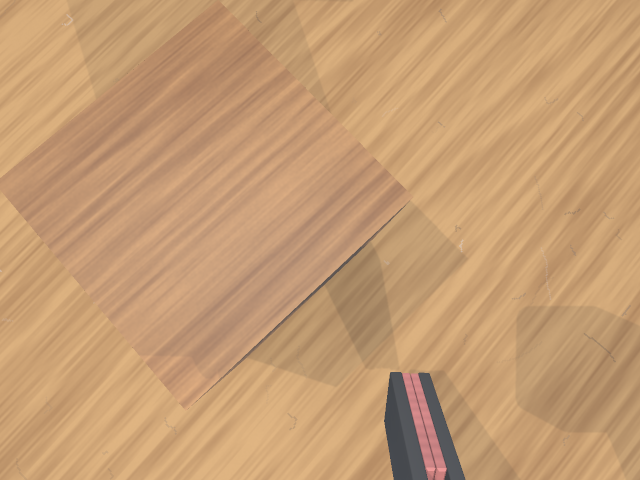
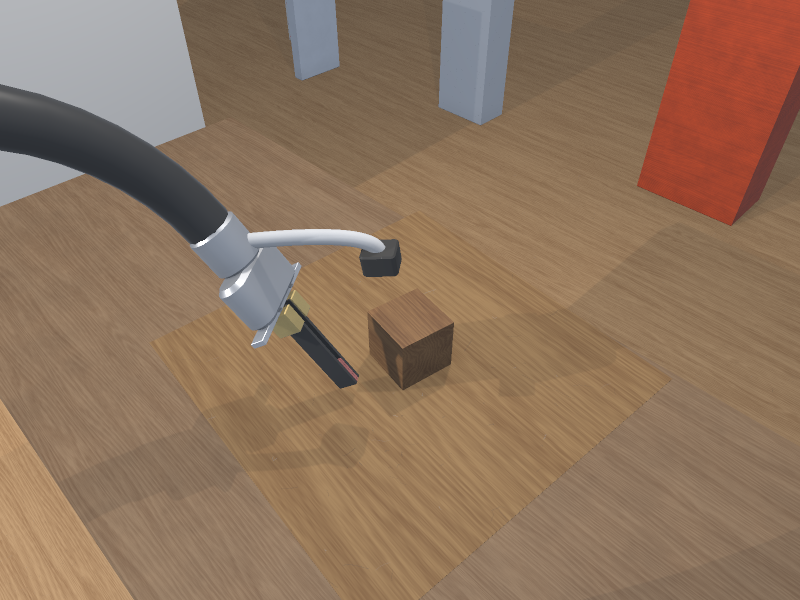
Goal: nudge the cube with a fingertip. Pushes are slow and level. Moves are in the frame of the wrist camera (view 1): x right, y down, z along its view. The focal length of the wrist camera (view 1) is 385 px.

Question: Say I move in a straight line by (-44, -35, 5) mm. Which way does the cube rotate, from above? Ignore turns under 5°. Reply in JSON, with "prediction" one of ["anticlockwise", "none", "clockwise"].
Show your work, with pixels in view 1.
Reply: The push goes from (406, 398) to (272, 289).
In view 1, it goes mostly left.
The center of mass is at (235, 218). Projected to the push's height, it's at (247, 228).
The push's line passes below the center of mass.
Pushing left, below the center of mass, turns it clockwise.
Answer: {"prediction": "clockwise"}

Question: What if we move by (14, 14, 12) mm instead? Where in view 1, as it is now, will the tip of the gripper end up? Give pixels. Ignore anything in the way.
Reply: (437, 423)
